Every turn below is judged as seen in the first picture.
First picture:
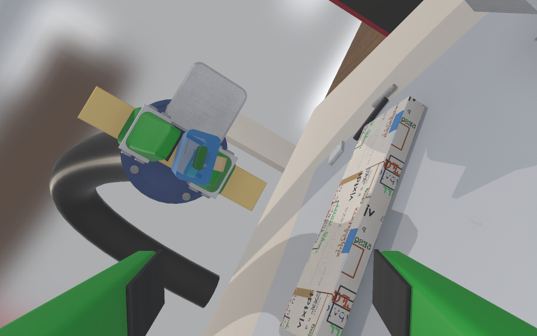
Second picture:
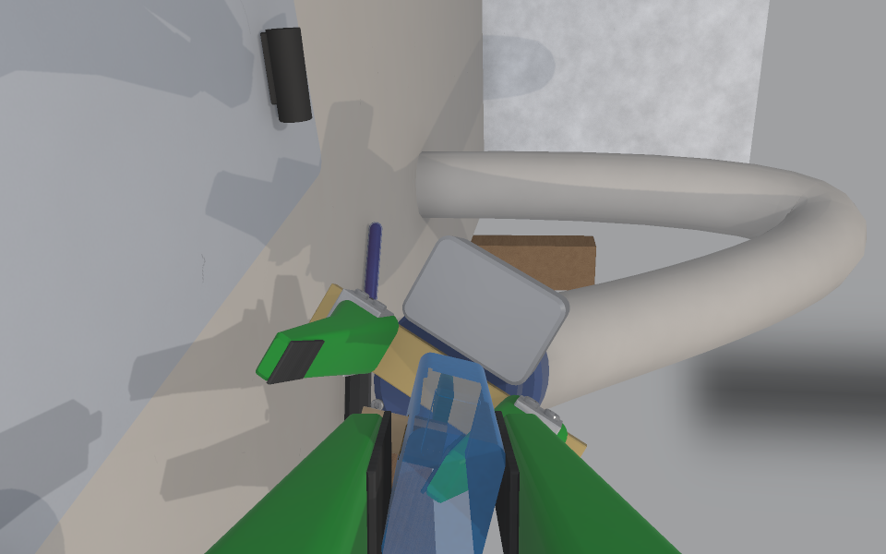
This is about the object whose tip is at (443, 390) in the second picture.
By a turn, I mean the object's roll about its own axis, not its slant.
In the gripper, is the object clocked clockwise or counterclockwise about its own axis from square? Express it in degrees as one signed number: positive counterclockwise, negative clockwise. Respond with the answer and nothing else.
14

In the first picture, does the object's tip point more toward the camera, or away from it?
toward

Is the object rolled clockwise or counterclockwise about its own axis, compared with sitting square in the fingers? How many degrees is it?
counterclockwise, 14 deg
